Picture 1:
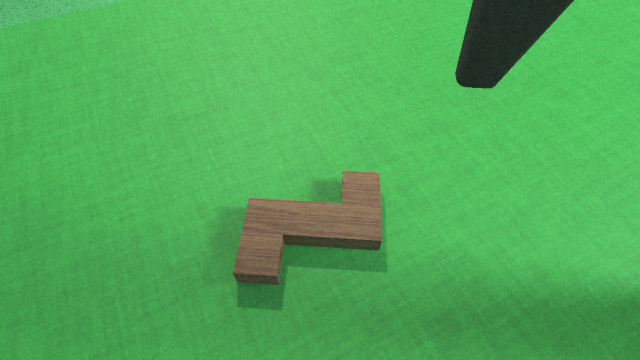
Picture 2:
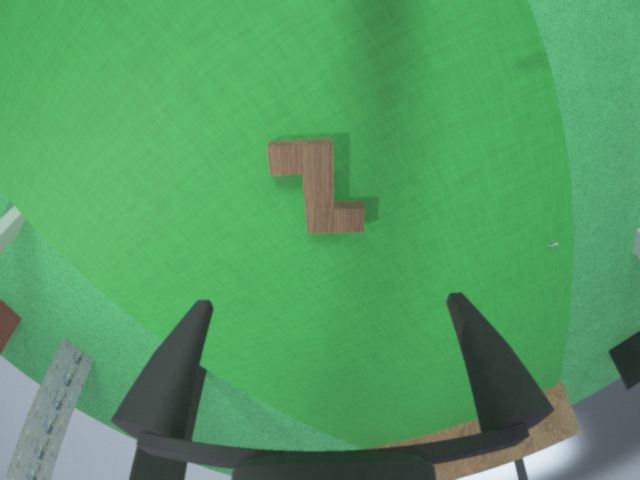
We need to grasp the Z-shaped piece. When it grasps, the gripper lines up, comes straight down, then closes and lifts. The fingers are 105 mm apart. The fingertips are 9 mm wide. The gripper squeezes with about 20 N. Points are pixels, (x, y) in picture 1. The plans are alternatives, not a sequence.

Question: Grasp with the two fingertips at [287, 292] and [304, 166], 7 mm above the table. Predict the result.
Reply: It's held firmly, and lifts cleanly.

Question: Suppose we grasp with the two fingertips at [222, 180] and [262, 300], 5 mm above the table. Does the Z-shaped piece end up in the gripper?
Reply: No.

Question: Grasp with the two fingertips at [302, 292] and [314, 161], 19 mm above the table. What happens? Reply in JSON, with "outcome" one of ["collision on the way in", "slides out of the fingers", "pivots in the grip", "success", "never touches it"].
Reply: {"outcome": "never touches it"}

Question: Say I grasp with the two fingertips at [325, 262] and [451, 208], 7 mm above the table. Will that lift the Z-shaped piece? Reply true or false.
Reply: false

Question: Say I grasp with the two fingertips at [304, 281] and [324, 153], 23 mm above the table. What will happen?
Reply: The fingers miss it, and close on air.

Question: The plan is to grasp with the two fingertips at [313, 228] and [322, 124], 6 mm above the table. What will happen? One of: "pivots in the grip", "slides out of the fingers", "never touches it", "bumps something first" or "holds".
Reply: bumps something first

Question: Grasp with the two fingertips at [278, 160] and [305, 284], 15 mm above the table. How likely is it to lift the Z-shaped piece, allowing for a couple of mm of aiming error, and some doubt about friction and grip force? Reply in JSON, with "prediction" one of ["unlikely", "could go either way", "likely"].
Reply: {"prediction": "could go either way"}

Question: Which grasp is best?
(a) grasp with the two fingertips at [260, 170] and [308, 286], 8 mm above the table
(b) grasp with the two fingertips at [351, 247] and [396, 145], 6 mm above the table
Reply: (a)

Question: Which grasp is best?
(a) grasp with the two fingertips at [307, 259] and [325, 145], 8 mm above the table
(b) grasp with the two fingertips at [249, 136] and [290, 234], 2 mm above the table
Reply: (a)

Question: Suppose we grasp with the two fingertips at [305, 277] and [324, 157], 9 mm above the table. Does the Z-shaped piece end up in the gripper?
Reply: Yes.
